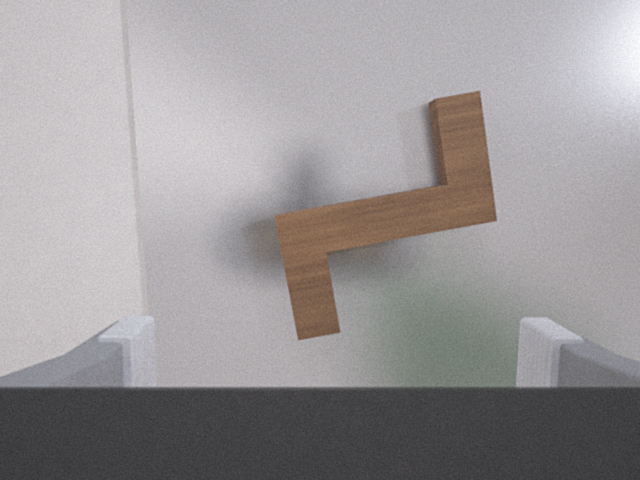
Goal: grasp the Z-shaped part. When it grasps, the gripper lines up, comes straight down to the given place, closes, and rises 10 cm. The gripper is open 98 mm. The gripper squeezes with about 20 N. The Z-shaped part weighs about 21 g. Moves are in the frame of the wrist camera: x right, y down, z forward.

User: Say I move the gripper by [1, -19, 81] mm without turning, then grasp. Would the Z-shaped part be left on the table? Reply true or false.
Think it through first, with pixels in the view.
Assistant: Open fingertips: [221, 268] and [445, 270]
Their height above the table: 3 mm
Way in: clear.
The fingers overlap it by 8 mm from their tips.
Width at the pads: 23 mm
Once gripped, the pads press on it about 10° from head-on.
Weight: about 21 g
Center of mass: [384, 217], 39 mm horizontally from the middle of where it's gripped
The pads can hold that.
Answer: false
